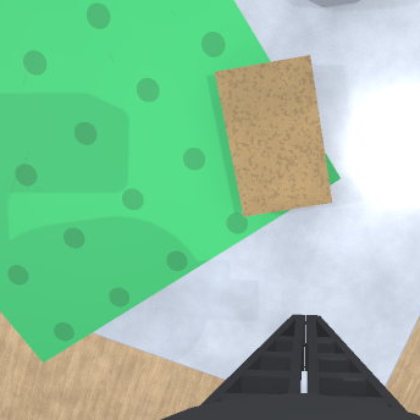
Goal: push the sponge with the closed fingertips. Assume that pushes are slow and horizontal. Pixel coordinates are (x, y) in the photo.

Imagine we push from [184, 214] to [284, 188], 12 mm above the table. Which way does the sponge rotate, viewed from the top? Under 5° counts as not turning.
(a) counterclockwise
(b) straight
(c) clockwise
a
